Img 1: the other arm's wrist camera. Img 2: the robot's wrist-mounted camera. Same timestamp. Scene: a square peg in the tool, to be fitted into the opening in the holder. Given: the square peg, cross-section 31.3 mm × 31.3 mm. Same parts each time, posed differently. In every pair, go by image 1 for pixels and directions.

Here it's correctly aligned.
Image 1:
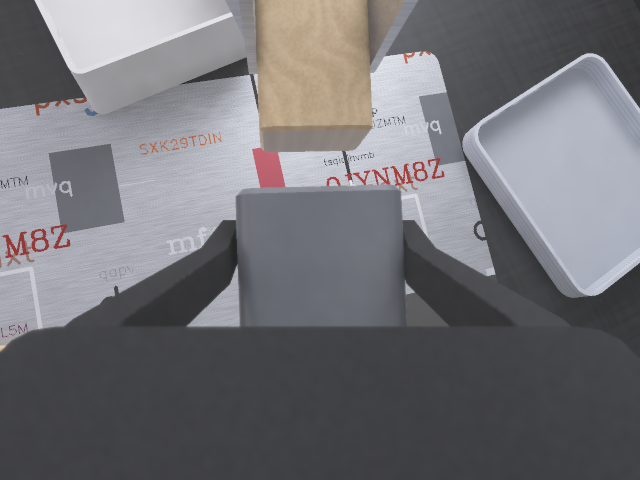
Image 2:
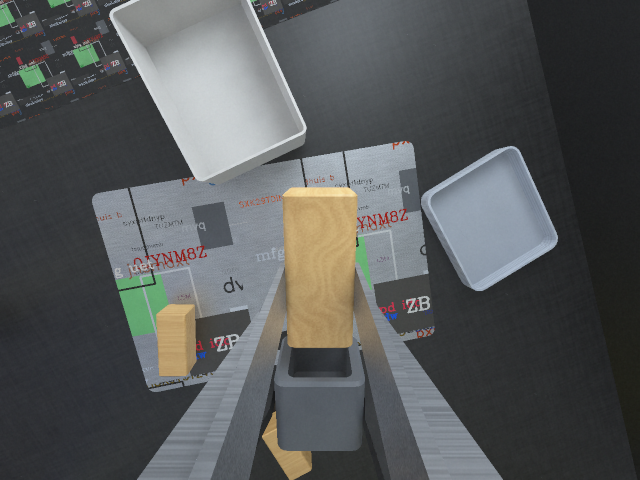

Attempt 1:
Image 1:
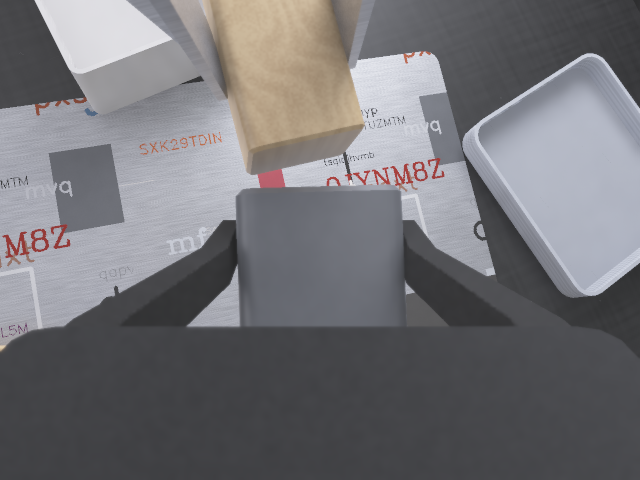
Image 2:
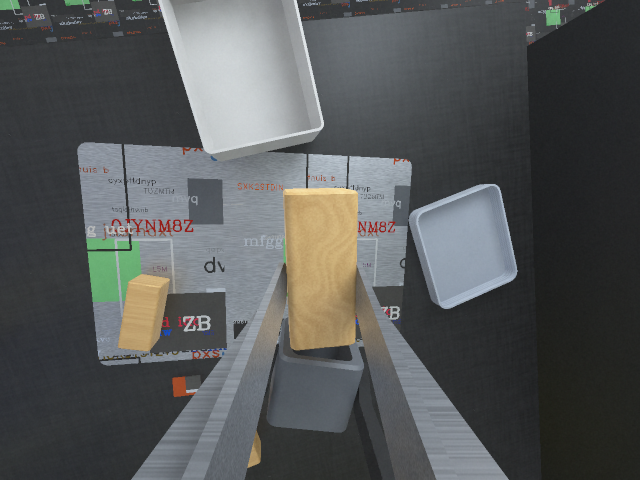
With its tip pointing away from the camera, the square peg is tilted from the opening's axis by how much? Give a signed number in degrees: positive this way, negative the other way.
-0.9

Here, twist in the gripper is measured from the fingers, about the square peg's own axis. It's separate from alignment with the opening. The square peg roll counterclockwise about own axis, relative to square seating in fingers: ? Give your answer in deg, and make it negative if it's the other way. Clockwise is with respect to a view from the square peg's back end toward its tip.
8.5

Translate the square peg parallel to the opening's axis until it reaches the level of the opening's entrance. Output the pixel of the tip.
[304, 191]

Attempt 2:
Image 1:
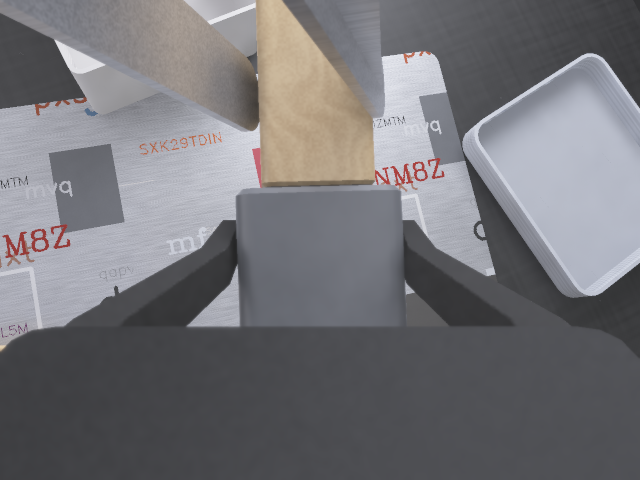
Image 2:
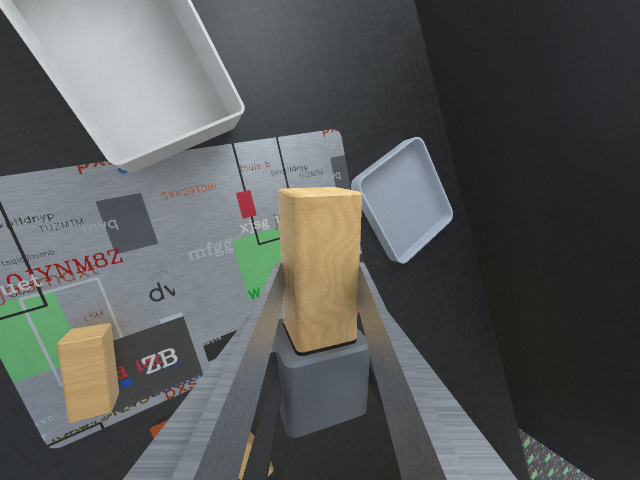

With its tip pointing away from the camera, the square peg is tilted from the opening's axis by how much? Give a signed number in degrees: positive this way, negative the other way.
-0.2

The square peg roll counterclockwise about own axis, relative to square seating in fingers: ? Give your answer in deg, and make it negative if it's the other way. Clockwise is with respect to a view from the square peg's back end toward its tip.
20.6

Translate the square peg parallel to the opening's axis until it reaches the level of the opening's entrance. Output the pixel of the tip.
[315, 194]

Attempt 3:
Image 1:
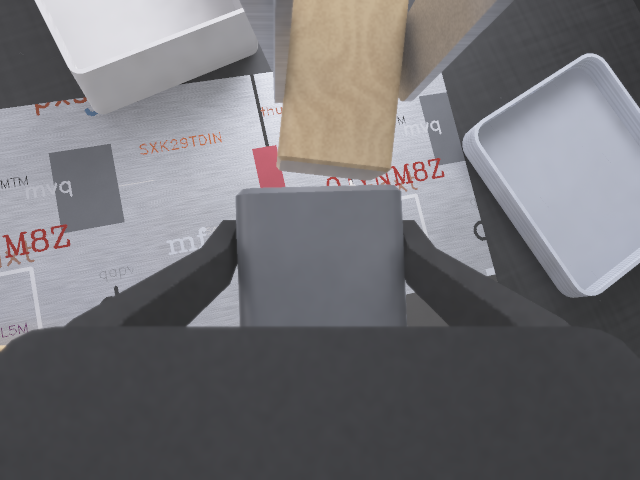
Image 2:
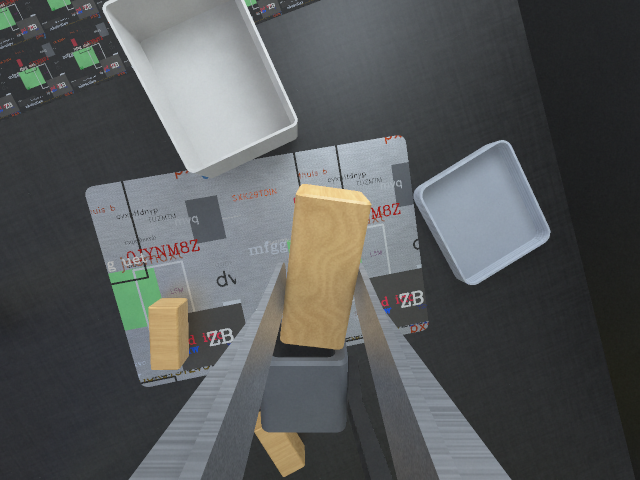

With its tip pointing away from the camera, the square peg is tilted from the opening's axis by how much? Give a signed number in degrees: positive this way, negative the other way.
2.9

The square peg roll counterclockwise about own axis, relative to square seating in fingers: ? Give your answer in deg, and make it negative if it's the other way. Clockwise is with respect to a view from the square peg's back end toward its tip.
-0.3

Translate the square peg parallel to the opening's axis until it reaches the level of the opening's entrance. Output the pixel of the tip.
[330, 193]

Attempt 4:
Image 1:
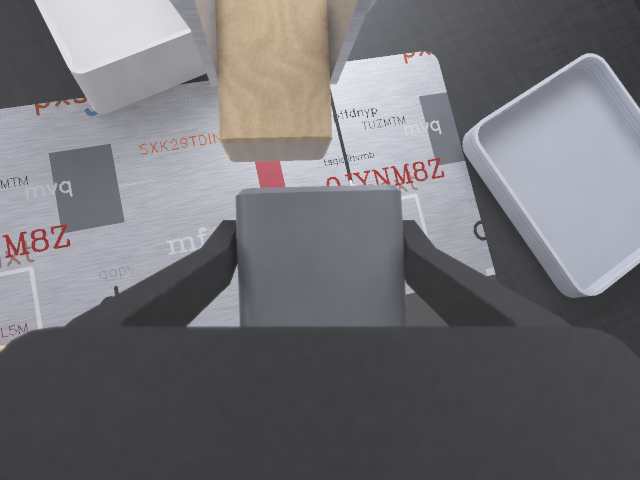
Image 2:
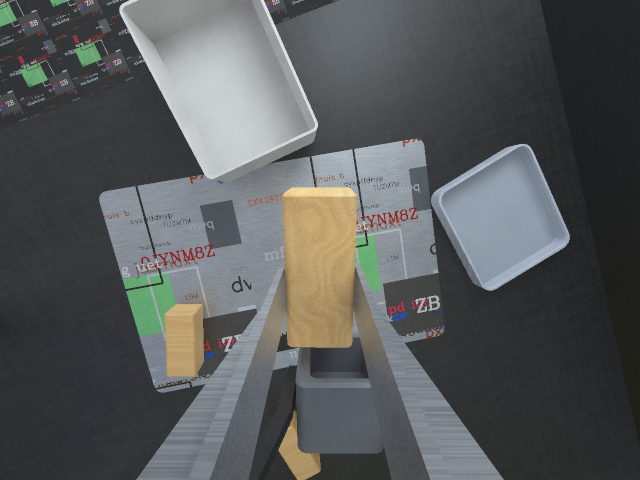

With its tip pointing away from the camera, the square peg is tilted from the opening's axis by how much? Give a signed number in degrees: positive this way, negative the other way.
0.0

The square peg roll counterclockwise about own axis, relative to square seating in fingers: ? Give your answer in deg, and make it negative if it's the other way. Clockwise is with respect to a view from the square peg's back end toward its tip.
-1.0

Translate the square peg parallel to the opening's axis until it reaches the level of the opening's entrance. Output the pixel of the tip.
[278, 197]
